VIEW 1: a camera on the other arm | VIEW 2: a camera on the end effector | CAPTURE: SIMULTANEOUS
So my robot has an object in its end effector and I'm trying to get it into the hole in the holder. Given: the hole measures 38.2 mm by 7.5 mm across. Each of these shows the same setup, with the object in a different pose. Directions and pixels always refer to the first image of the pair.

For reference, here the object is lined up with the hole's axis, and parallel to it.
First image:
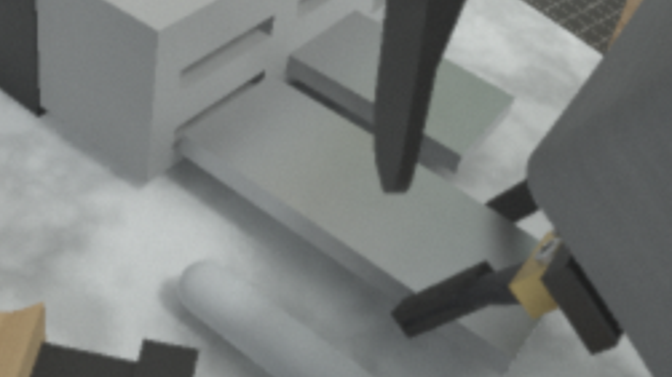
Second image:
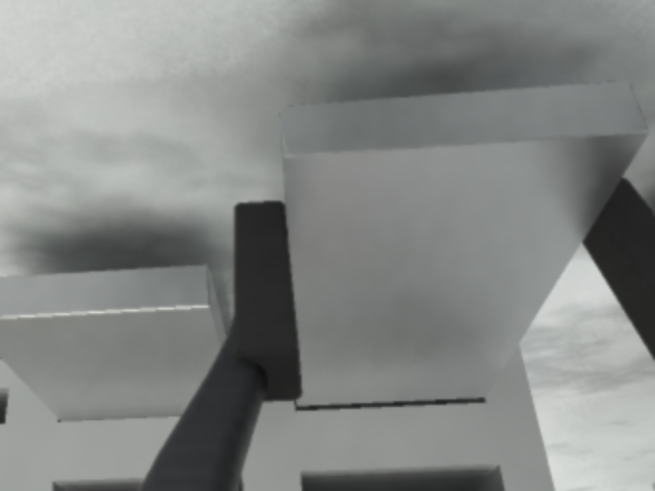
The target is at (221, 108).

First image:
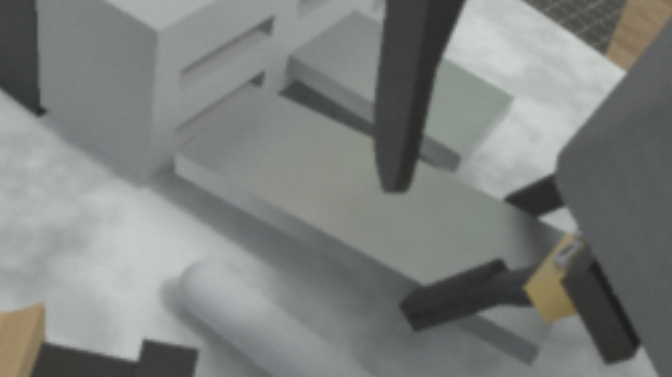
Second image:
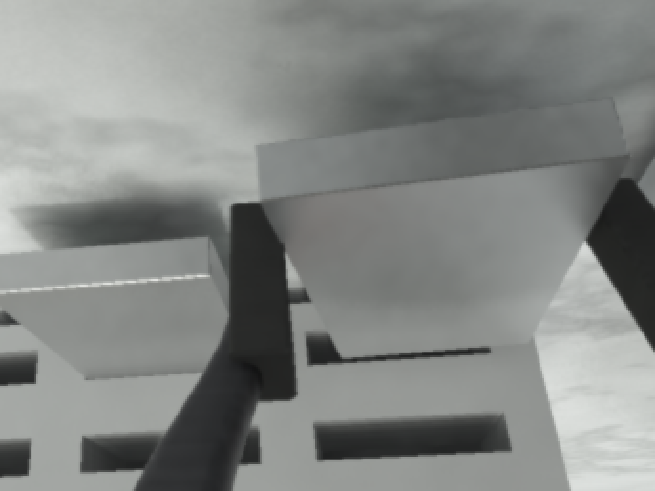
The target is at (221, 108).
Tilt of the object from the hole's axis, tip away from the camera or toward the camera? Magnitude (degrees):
0°
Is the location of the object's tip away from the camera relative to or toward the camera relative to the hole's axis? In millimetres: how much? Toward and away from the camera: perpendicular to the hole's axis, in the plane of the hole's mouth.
Toward, 5.1 mm
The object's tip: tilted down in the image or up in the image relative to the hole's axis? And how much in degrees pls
Down, 6°
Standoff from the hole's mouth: 5.0 mm

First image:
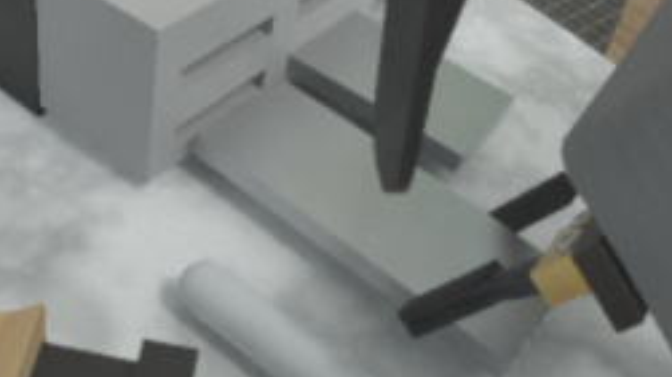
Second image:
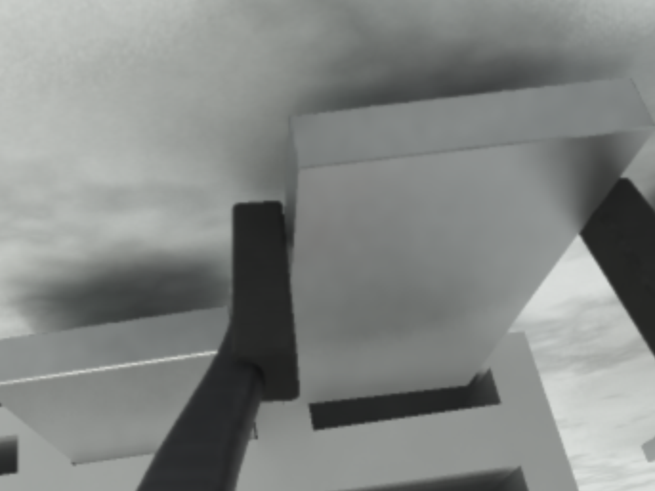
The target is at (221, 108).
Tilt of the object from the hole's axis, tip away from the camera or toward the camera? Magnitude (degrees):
Away, 1°
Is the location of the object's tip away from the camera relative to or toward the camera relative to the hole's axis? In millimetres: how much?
Away, 6.7 mm
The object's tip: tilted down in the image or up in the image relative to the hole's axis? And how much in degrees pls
Up, 2°
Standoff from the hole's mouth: 2.9 mm

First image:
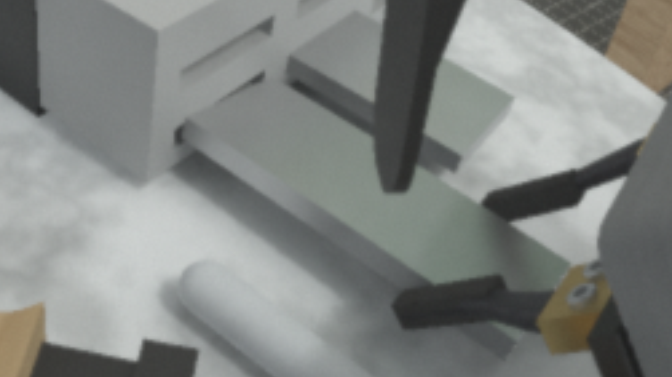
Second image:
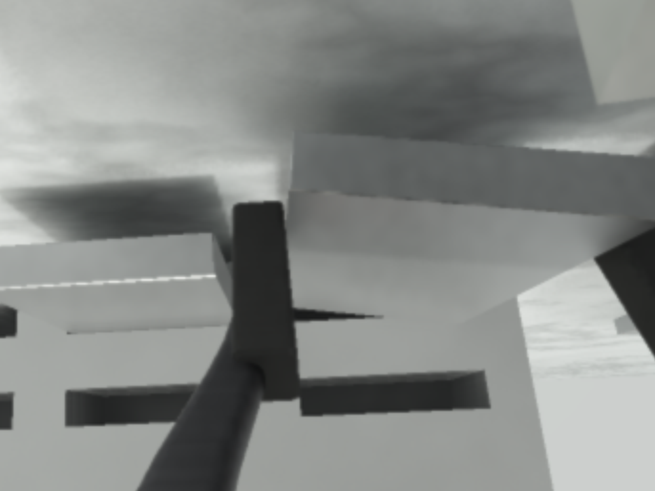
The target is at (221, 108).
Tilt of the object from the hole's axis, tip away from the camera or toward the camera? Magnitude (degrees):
Away, 1°
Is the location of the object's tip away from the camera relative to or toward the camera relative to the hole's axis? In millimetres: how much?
Away, 1.8 mm
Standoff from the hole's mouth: 0.6 mm

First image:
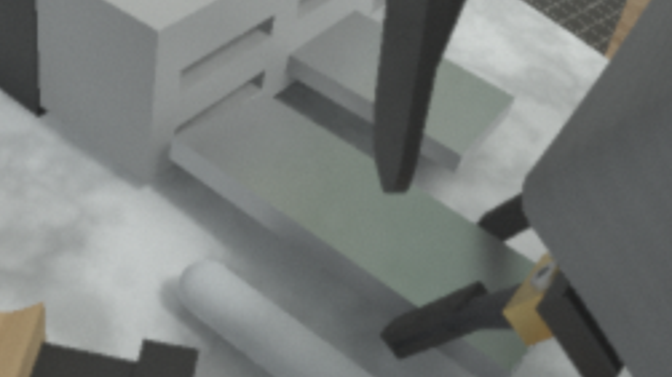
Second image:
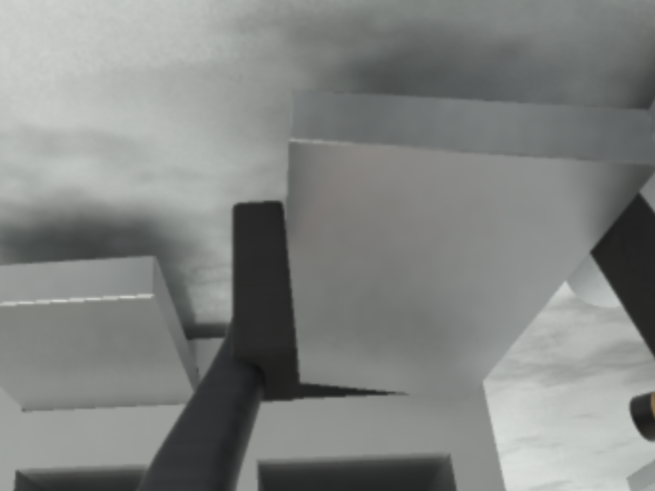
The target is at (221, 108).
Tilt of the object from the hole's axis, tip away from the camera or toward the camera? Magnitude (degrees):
Away, 3°
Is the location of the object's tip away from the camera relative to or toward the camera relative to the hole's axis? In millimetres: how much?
Toward, 4.4 mm
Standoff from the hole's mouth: 4.1 mm

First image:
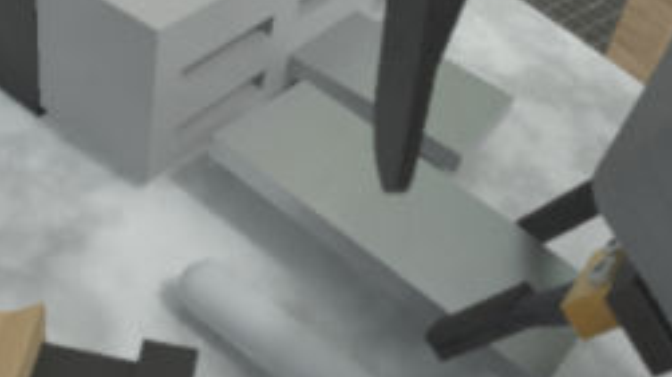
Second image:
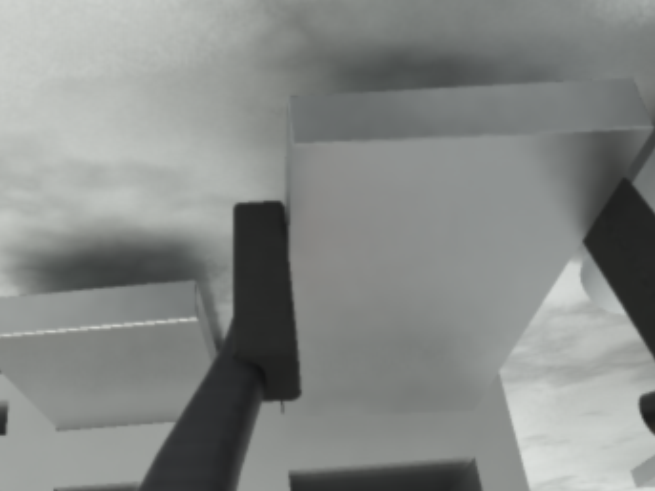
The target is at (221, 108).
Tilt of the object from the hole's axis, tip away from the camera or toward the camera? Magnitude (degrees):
0°
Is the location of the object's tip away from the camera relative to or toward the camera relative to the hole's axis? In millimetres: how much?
Toward, 3.5 mm
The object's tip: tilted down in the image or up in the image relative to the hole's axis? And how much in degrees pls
Up, 3°
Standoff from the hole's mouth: 11.9 mm
